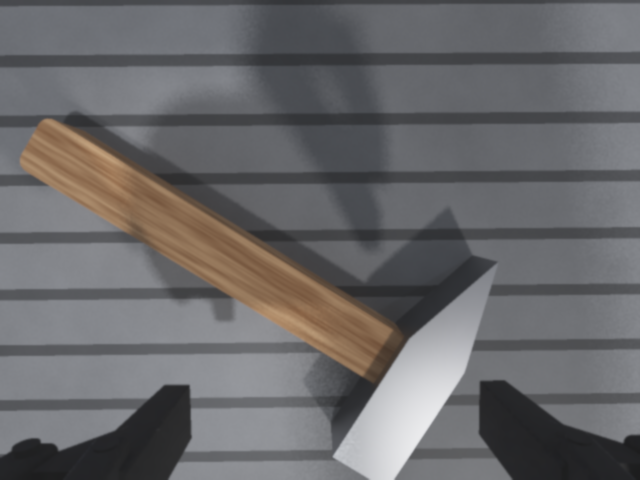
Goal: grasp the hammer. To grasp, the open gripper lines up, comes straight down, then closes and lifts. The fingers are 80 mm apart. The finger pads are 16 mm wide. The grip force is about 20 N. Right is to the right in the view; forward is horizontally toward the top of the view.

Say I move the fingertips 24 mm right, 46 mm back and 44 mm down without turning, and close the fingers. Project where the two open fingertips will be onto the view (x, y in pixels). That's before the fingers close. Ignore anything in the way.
[289, 469] and [491, 466]

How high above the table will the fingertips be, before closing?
12 mm

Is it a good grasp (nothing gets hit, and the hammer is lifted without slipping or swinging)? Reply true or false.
false
